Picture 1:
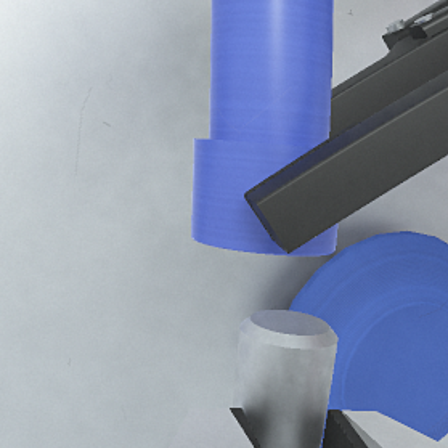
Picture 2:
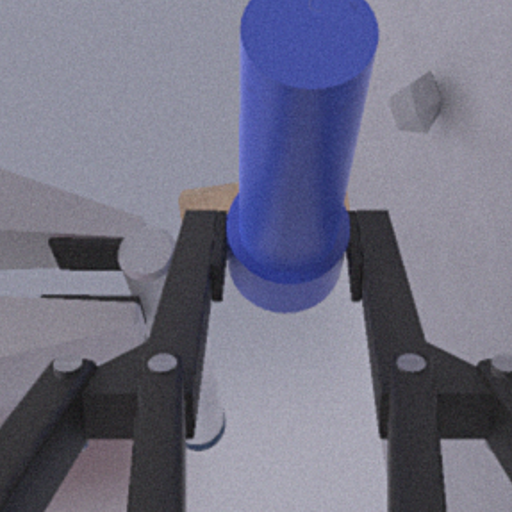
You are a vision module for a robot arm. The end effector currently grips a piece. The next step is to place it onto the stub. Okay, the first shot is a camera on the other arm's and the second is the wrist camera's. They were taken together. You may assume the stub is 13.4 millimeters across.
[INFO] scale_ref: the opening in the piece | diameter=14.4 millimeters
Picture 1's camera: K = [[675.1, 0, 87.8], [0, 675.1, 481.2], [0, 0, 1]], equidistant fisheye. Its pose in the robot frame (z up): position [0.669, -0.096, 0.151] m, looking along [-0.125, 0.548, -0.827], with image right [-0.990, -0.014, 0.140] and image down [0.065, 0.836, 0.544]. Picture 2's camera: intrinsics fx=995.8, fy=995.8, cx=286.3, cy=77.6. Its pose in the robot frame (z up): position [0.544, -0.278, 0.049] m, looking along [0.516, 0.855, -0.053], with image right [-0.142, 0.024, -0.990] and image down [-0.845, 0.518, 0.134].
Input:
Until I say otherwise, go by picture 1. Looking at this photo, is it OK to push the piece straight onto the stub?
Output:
No. Swing the piece's tail end 2 degrees nearer to the camera, pivoting on its leading end. Shift the piece 5.1 mm to the right and 30.7 mm nearer to the camera. Then push it straight on.
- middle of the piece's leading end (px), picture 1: [263, 242]
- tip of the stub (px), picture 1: [289, 321]
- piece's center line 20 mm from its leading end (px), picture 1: [269, 128]
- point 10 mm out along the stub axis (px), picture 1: [297, 248]
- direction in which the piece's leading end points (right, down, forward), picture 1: [0.00, 0.87, 0.49]
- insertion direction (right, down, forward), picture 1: [0.01, 0.85, 0.53]
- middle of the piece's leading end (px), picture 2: [284, 258]
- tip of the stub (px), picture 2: [147, 251]
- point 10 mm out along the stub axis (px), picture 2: [141, 232]
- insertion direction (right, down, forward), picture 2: [0.00, 0.54, 0.84]
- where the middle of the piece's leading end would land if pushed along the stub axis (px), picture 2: [284, 265]
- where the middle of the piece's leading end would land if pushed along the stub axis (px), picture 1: [261, 267]
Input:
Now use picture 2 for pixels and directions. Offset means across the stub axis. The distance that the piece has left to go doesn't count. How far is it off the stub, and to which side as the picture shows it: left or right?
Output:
29.7 mm to the right
